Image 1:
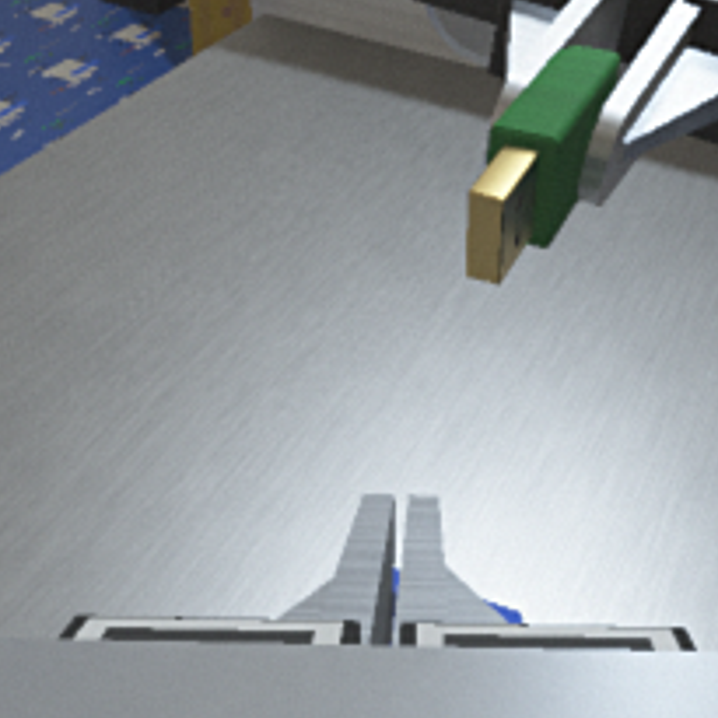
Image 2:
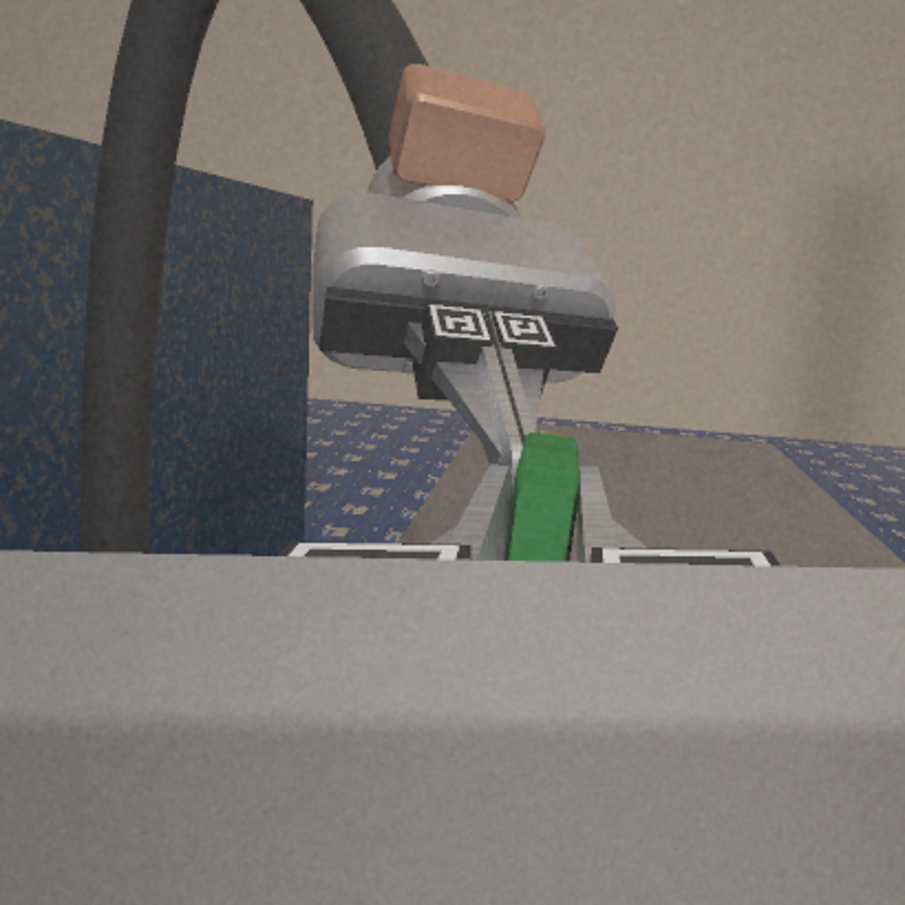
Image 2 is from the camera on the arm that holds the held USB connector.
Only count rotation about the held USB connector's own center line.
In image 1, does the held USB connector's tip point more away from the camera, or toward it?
toward

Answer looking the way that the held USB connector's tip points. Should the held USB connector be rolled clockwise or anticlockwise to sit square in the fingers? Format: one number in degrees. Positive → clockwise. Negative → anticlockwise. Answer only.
-7

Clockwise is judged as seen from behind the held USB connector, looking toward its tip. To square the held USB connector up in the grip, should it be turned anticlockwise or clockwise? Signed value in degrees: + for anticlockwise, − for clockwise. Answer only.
+7

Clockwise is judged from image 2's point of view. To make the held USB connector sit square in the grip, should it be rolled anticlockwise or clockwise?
anticlockwise
